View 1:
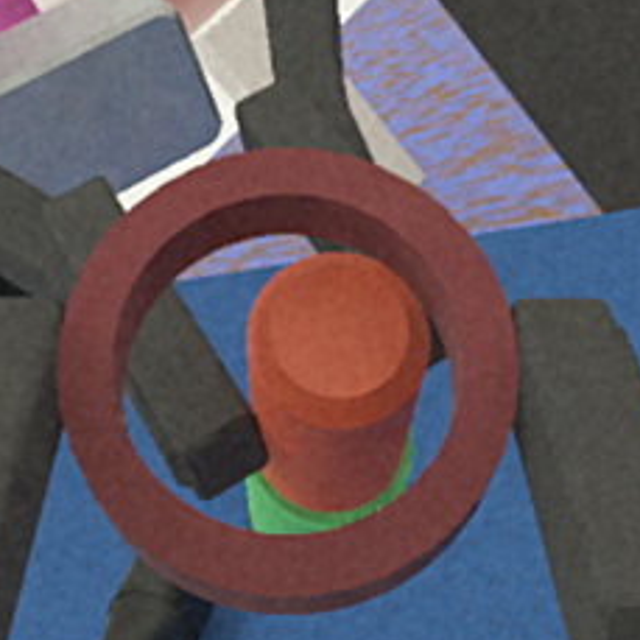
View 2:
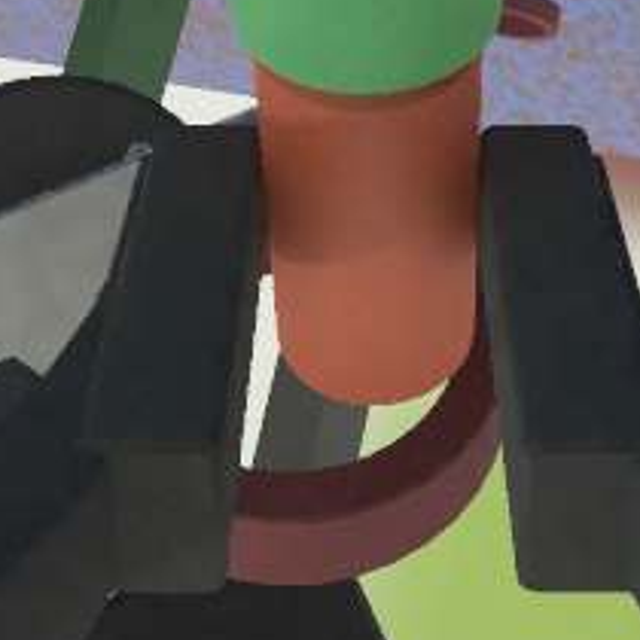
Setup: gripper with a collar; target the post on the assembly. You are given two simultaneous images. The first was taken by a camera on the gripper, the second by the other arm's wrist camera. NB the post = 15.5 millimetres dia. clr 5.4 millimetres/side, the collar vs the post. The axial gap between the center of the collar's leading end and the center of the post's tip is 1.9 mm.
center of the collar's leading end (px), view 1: (287, 387)
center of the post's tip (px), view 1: (339, 329)
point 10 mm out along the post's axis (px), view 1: (343, 286)
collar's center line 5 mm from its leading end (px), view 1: (287, 367)
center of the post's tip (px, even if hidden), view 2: (375, 338)
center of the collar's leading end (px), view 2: (297, 328)
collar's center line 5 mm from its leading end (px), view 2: (299, 367)
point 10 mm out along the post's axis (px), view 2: (377, 415)
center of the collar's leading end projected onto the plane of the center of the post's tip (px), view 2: (296, 314)
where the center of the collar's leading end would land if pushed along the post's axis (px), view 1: (287, 394)

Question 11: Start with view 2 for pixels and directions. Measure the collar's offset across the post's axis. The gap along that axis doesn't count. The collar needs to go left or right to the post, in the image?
Right

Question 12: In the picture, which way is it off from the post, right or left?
left

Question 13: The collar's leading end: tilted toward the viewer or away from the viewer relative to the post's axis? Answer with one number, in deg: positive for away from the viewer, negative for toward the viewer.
0

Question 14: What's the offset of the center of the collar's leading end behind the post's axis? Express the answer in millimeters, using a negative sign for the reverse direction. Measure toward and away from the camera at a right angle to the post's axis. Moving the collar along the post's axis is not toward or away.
2.9

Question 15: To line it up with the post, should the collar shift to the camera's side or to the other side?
the camera's side

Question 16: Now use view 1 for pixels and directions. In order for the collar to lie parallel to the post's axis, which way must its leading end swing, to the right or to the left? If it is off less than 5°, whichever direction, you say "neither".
neither

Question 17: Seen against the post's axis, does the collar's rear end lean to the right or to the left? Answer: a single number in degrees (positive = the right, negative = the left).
-1

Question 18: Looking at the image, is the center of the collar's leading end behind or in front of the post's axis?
in front
